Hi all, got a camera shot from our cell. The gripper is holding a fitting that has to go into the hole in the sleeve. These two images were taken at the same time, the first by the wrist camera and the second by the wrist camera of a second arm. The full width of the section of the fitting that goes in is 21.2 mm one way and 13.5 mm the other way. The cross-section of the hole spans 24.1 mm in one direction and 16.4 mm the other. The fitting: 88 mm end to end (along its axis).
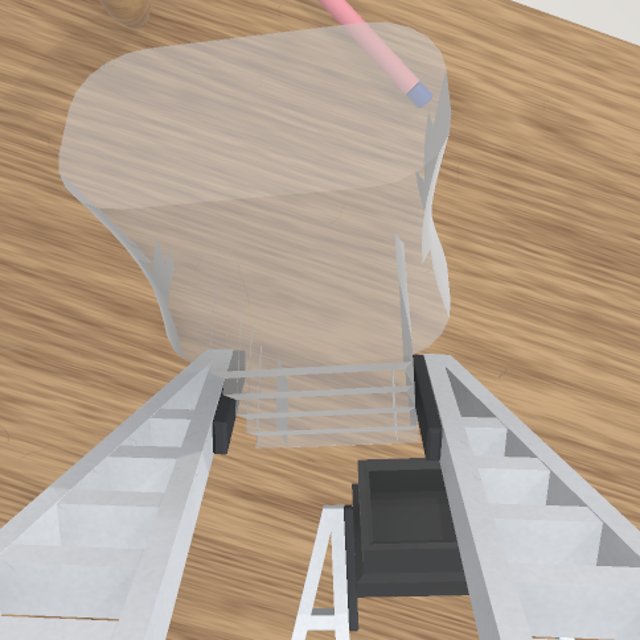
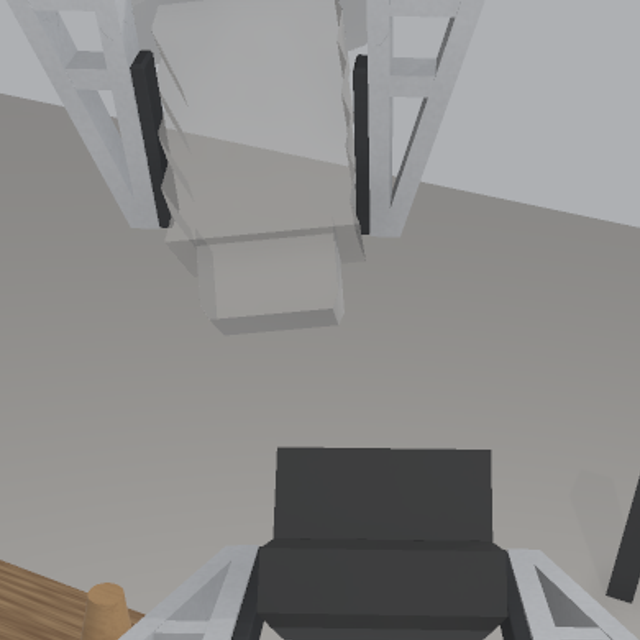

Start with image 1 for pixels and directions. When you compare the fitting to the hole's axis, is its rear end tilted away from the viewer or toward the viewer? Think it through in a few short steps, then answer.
If it were straight, the fitting would be seen about 32° from end-on
It's seen about 22° from end-on
Its rear end leans 32 - 22 = 10° toward the viewer, so its tip points away from the viewer
Answer: Toward
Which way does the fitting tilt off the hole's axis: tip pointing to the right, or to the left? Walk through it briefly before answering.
Tip at (342, 416)
50 mm back along its center line: (303, 290)
If it were straight, that would be at (333, 238)
The difference has a component of 25.1 px to the left
At about 6.71 px/mm, that's 25.1 / 6.71 = 3.7 mm
Its rear end leans asin(3.7 / 50) = 4° that way, so its tip points to the right
Answer: Right
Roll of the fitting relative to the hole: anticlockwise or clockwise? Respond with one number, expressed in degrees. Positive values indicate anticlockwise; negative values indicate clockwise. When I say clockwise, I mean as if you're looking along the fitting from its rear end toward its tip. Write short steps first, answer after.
Across its tip, its midline runs from (295, 418) to (390, 414)
Matched to the hole, that would run from (295, 419) to (390, 412)
So it's rolled about 2° clockwise
Answer: -2
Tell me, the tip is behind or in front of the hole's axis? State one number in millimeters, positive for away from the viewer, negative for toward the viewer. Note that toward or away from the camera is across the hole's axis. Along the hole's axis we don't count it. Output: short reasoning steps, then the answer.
Image 1: tip at (342, 416), hole at (427, 501)
Image 2: tip at (276, 322), hole at (383, 468)
Let g be the gap along the axis, d the offset away from image 1's camera, and s the offset to the right in image 1
s ≈ -17.8 mm
In image 1 it looks 13.6 mm out along the axis: 0.45 g + 0.89 d + 0.1 s = 13.6
In image 2 it looks 22.8 mm out along the axis: 0.97 g - 0.25 d + 0.03 s = 22.8
Solving: g = 25.2 mm, d = 4.5 mm
Answer: 4.5
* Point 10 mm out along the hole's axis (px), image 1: (429, 479)
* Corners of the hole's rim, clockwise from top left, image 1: (368, 468), (478, 465), (490, 536), (373, 539)
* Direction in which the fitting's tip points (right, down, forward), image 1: [0.17, 0.51, 0.84]
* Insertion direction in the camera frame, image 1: [0.08, 0.66, 0.74]
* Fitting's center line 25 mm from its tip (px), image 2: (265, 170)
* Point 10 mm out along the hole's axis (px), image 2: (384, 402)
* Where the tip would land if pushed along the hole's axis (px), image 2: (269, 477)
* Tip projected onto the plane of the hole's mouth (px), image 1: (345, 477)
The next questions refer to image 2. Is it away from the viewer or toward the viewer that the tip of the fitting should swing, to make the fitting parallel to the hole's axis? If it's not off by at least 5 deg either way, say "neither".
Toward
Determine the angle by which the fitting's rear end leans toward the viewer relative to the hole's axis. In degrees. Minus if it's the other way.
10
